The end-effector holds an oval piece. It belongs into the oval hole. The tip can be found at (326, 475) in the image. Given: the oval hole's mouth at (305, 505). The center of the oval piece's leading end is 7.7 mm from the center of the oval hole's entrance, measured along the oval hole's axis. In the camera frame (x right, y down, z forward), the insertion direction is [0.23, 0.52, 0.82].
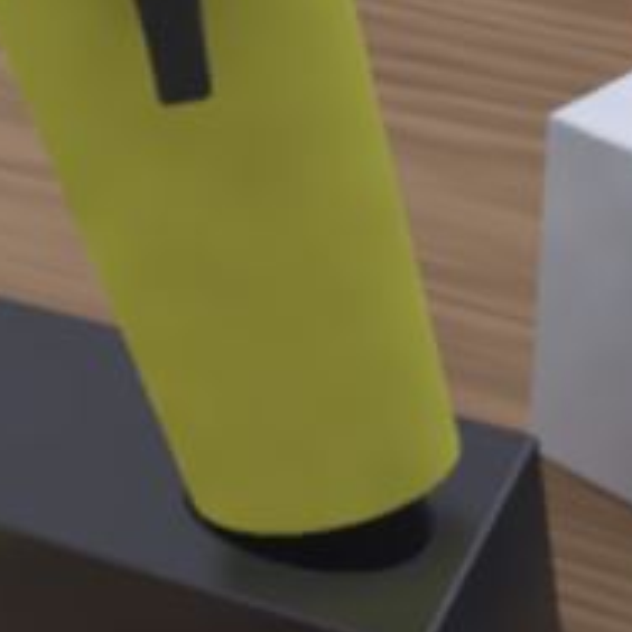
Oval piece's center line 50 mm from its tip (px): (248, 240)
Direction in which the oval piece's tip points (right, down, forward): [0.27, 0.46, 0.85]
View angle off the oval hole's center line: 38°
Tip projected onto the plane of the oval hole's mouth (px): (334, 509)
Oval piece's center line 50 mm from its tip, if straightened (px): (262, 216)
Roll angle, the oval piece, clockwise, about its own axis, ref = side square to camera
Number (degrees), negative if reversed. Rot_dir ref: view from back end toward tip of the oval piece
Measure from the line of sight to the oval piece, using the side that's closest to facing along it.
10
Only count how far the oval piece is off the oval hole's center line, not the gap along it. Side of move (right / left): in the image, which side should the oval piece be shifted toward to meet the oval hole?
Left
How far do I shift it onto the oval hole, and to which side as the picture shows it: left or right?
4 mm to the left
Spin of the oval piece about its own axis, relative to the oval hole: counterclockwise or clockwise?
Counterclockwise
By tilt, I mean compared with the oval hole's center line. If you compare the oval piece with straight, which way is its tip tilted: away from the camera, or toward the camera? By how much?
Away from the camera, 3 degrees
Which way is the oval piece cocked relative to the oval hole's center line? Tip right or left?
Right
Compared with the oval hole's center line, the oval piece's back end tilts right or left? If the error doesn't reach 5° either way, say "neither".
neither
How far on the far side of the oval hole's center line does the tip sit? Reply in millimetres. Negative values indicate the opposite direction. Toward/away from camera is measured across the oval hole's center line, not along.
-2
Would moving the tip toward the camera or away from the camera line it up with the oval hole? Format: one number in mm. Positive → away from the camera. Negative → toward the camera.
2
